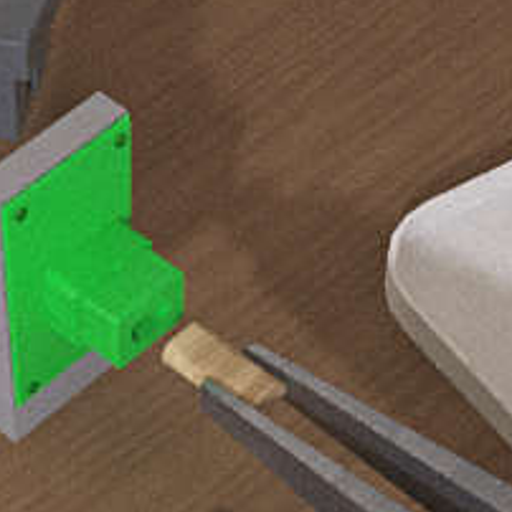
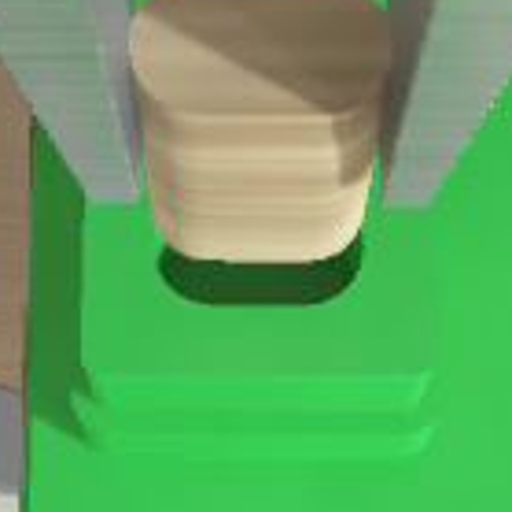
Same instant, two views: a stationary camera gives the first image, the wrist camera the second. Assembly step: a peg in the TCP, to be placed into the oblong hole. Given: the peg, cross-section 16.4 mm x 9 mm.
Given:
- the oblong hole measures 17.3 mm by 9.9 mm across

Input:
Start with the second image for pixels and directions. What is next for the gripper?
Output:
It's lined up and straight, so push it straight in.
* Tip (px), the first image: (180,342)
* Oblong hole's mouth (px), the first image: (151,320)
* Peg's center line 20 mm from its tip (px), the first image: (230,378)
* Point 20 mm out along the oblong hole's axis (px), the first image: (200,356)
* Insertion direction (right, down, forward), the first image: [-0.75, -0.57, 0.34]
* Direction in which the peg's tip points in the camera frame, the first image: [-0.75, -0.57, 0.34]
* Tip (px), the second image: (258,203)
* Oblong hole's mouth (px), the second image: (258,246)
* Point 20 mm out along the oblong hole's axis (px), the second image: (259,173)
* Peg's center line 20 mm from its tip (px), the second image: (259,119)
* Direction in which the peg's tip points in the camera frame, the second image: [-0.03, 0.25, 0.97]
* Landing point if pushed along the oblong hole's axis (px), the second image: (257,245)
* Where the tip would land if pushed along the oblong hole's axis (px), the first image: (151,320)
